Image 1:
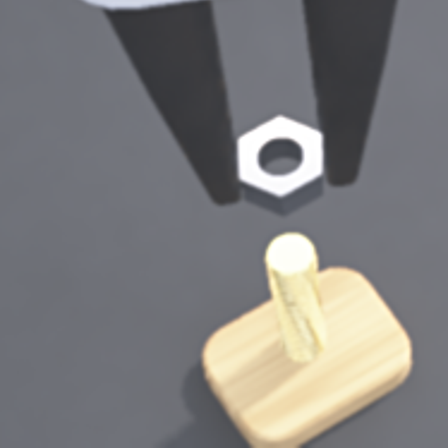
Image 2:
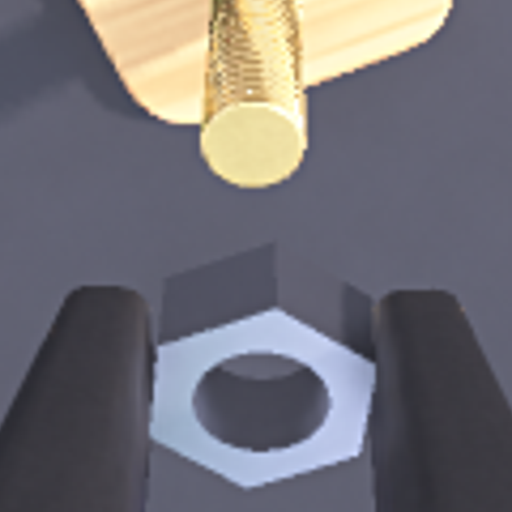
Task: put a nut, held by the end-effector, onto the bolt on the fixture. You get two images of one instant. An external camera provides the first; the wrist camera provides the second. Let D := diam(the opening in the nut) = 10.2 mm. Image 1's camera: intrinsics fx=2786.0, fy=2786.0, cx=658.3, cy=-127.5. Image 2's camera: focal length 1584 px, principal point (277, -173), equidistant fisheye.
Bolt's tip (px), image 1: (290, 253)
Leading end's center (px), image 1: (283, 179)
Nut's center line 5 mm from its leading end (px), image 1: (281, 165)
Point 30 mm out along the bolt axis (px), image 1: (278, 176)
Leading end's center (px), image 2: (261, 331)
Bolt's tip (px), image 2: (253, 146)
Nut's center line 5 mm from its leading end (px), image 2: (261, 372)
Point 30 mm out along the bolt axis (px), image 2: (249, 355)
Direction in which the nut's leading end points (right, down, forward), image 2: [0.00, -0.37, 0.93]
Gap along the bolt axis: 27.7 mm
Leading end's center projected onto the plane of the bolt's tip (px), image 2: (263, 141)
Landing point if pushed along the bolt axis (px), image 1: (294, 250)
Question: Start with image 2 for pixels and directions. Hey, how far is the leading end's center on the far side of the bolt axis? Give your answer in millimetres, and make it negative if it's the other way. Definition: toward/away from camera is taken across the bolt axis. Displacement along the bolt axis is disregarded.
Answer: -0.6
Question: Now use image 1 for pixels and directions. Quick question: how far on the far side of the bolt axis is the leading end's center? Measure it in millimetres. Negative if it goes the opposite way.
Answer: 0.5
